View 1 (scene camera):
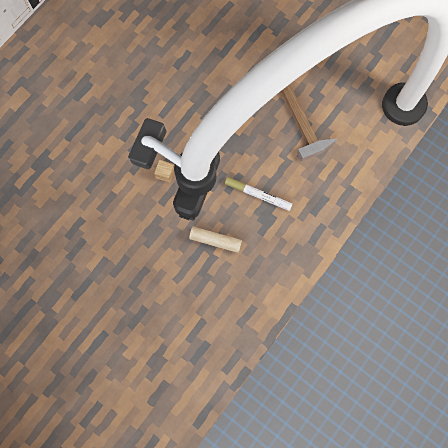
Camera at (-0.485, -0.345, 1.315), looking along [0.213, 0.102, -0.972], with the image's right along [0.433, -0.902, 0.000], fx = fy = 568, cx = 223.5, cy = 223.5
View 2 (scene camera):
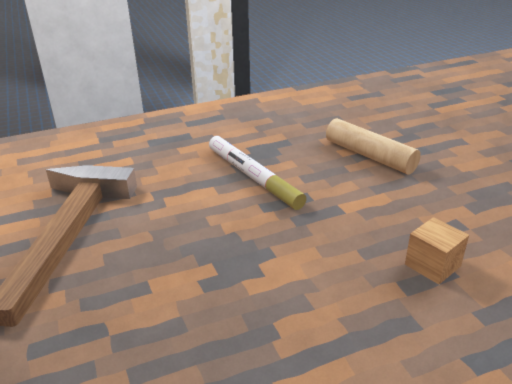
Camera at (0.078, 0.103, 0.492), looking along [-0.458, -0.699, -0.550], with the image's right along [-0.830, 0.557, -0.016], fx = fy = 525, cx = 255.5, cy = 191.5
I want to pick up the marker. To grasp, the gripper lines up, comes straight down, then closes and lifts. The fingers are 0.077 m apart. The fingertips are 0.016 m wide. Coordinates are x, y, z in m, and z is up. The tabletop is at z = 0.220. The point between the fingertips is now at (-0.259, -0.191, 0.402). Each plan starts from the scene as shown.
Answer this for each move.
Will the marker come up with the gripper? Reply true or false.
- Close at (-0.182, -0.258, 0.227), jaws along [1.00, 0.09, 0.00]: true
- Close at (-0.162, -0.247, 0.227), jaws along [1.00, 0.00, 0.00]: true
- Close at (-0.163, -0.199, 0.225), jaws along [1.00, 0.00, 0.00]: true
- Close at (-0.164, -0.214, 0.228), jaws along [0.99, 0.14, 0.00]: true
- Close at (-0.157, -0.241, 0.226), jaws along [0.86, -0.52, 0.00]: true
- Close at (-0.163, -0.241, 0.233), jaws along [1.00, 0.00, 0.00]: false
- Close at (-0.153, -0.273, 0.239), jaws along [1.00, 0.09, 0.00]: false
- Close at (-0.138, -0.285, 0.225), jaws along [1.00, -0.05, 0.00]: true
